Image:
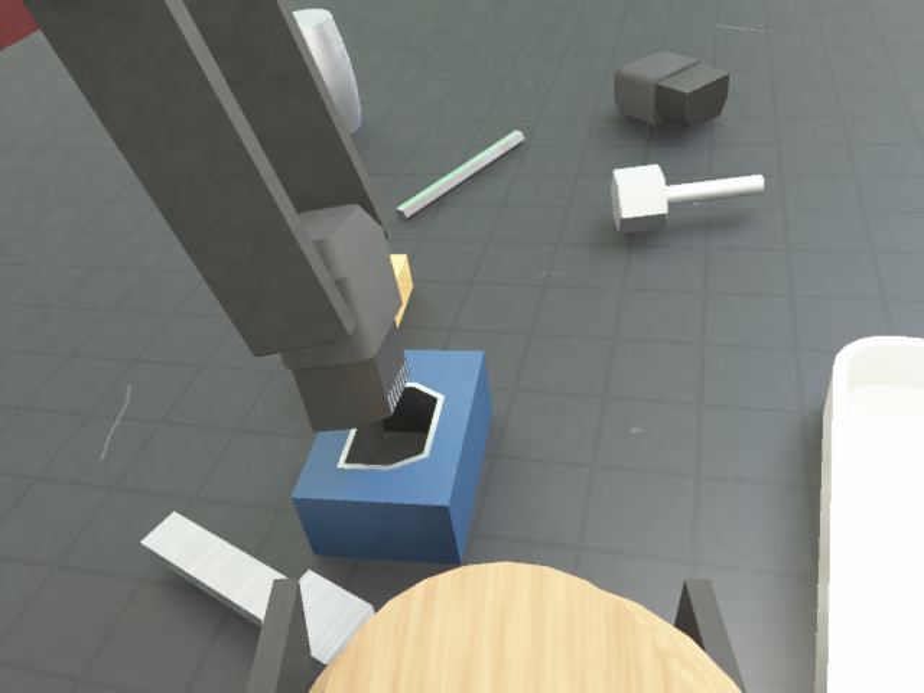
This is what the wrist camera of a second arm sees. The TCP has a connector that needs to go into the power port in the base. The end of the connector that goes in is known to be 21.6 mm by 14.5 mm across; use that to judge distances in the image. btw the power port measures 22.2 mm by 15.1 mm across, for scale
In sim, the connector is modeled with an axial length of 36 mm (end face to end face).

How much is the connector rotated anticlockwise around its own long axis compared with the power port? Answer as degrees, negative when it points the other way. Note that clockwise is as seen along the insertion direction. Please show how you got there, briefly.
Across its tip, its midline runs from (331, 402) to (401, 395)
Matched to the power port, that would run from (332, 401) to (401, 396)
So it's rolled about 2° anticlockwise
Answer: 2
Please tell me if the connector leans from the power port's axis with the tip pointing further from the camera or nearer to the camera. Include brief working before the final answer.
Tip at (366, 398)
30 mm back along its center line: (323, 256)
If it were straight, that would be at (330, 271)
The difference has a component of 20.8 px further from the camera
At about 3.0 px/mm, that's 20.8 / 3.0 = 6.9 mm
Its back end leans asin(6.9 / 30) = 13° that way, so its tip points nearer to the camera
Answer: nearer
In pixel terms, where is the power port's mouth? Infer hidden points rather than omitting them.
(394, 423)
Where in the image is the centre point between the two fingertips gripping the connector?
(330, 291)
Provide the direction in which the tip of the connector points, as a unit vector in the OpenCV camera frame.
[0.20, 0.88, 0.44]
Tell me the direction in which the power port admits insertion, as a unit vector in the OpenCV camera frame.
[0.13, 0.77, 0.63]
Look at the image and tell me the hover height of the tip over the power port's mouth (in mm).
8.0
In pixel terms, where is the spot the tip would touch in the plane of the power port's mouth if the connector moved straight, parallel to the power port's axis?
(374, 428)
